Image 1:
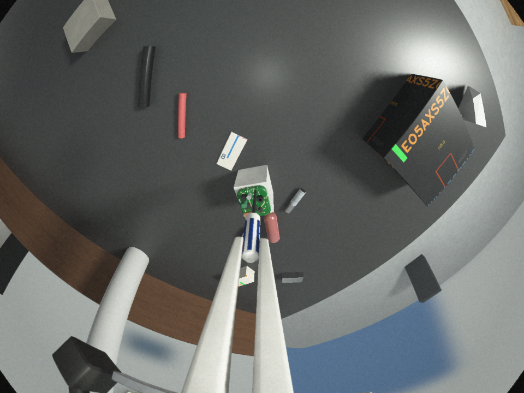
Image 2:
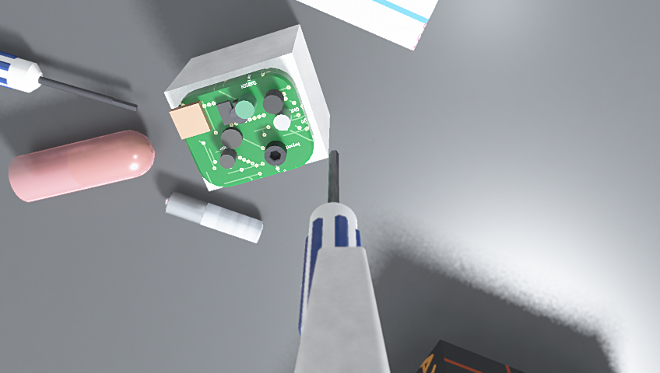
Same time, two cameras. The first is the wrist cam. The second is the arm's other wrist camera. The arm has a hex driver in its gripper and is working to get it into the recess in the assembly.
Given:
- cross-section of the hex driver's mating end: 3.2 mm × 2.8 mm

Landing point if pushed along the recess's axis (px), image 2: (334, 139)
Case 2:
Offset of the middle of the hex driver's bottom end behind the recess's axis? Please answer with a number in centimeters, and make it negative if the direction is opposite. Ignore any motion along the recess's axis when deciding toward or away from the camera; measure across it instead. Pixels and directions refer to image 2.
-0.9
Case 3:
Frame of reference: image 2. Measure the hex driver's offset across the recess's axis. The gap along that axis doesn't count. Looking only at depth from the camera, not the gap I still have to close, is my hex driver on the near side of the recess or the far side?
It's on the near side.
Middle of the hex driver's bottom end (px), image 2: (334, 153)
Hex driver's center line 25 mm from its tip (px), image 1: (254, 205)
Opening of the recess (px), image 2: (275, 156)
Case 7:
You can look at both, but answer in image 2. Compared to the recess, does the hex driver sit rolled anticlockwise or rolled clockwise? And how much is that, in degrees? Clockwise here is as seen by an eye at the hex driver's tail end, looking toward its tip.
Hard to tell from this view: somewhere between 21 degrees clockwise and 7 degrees anticlockwise. I'd look again from closer, or from another side.
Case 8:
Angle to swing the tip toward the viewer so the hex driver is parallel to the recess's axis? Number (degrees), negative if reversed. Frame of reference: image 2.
-1
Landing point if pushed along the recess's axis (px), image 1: (255, 184)
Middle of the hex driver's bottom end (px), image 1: (255, 190)
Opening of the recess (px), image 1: (259, 199)
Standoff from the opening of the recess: 1.2 cm
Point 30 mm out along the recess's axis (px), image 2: (265, 196)
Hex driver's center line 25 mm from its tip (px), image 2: (333, 190)
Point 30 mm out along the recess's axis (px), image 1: (258, 217)
